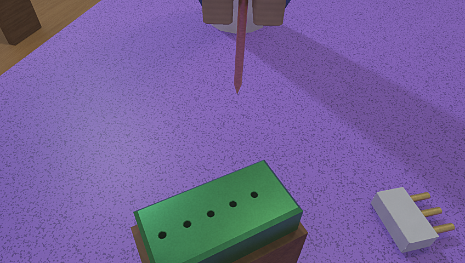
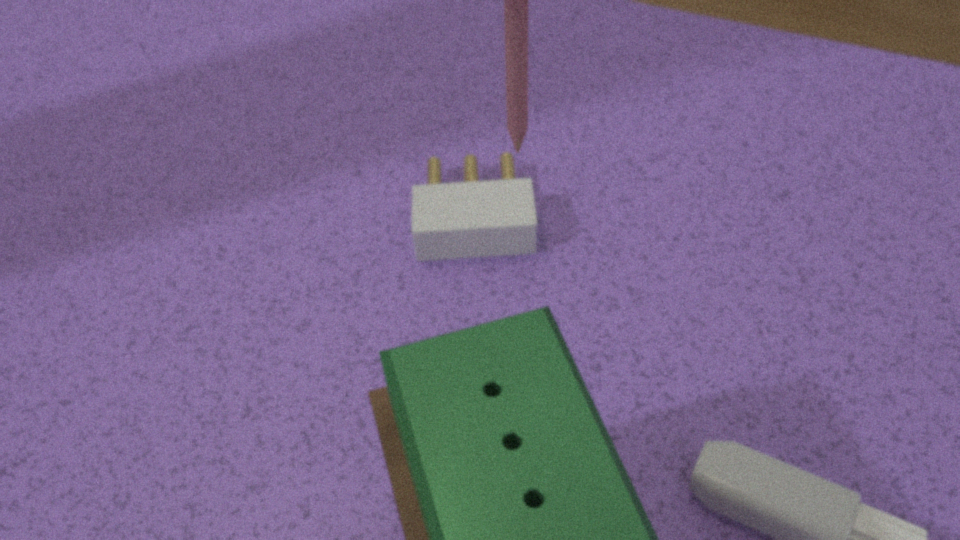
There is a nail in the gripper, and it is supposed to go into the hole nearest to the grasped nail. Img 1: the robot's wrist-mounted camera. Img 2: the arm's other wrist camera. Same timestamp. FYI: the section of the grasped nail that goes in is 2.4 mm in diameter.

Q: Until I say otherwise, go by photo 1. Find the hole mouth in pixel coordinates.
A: [233, 203]
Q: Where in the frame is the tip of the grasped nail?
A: [237, 93]
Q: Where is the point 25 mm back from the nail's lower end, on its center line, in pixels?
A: [242, 12]
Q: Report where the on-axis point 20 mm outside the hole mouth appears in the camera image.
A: [234, 176]
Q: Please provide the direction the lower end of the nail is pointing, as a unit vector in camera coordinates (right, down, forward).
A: [-0.04, 0.71, 0.70]
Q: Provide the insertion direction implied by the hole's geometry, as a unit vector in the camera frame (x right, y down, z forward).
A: [-0.02, 0.71, 0.71]
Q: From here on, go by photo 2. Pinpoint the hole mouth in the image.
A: [512, 440]
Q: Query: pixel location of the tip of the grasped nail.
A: [517, 152]
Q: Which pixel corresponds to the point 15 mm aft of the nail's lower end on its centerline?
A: [516, 34]
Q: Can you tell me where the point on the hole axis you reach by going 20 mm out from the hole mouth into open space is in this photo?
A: [510, 371]
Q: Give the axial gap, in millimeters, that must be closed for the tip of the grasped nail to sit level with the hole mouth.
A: 62.8 mm
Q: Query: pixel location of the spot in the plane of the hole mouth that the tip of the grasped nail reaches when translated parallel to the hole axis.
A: [521, 441]
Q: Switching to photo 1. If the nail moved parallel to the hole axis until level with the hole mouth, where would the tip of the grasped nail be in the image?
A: [233, 207]
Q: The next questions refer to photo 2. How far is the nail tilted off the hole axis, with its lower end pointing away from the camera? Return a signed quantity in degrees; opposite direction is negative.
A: -1
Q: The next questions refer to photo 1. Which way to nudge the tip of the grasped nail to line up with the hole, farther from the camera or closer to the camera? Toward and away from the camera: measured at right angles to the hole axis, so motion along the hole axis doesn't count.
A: Farther
